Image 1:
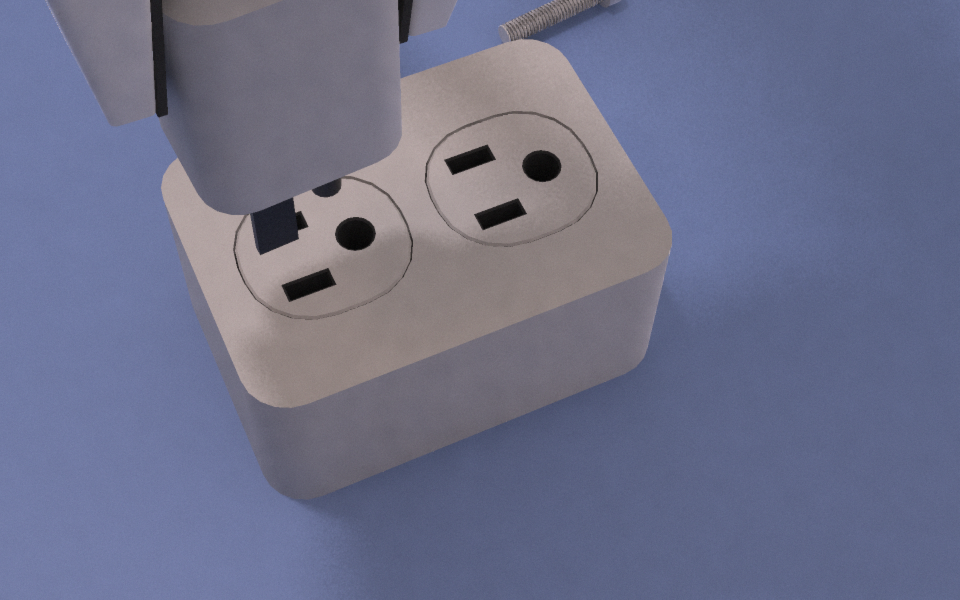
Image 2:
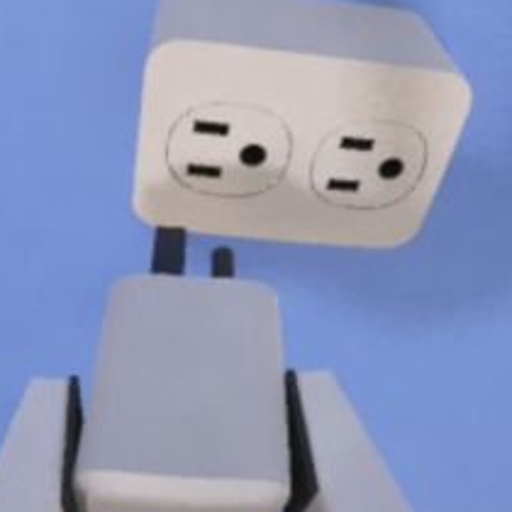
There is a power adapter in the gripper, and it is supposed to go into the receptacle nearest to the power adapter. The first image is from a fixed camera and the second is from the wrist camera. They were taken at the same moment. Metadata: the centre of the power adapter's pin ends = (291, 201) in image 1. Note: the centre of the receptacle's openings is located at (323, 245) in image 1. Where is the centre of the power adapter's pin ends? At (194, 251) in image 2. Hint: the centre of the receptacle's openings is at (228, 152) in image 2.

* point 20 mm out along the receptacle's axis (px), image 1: (315, 176)
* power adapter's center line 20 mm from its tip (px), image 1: (279, 118)
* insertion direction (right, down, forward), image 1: [-0.02, 0.52, 0.86]
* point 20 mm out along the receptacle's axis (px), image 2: (229, 208)
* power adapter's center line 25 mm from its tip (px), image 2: (189, 346)
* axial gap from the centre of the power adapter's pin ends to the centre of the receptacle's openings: 26.6 mm
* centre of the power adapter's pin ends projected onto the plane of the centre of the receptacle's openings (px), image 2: (198, 173)
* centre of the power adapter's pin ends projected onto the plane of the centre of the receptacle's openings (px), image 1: (304, 292)
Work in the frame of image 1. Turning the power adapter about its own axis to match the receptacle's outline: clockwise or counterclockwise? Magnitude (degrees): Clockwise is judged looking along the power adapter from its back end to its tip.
4° clockwise
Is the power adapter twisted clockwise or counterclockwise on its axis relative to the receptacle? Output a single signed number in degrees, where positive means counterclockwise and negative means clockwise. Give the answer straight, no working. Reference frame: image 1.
+4
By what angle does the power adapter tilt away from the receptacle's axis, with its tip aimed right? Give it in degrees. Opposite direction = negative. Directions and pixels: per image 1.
0
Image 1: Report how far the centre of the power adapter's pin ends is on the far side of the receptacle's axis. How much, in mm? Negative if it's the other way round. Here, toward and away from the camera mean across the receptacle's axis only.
-8.8
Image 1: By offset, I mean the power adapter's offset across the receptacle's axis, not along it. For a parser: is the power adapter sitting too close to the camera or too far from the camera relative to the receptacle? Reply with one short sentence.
It is too close to the camera.
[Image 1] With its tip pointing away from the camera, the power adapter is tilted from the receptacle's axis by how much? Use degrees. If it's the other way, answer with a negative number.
-1
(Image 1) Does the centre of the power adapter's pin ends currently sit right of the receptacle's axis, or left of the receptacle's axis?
left
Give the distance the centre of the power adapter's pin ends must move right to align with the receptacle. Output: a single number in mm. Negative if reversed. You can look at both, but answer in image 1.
+4.2
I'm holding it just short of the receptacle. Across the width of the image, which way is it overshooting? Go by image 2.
To the left.
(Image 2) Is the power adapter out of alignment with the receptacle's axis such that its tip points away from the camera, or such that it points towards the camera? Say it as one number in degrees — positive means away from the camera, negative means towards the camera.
+1
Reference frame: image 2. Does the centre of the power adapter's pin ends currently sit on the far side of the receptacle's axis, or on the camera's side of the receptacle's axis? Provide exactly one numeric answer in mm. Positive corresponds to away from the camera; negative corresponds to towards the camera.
+6.5
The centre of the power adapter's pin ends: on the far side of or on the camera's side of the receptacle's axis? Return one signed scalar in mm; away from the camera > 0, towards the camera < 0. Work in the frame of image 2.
+6.5
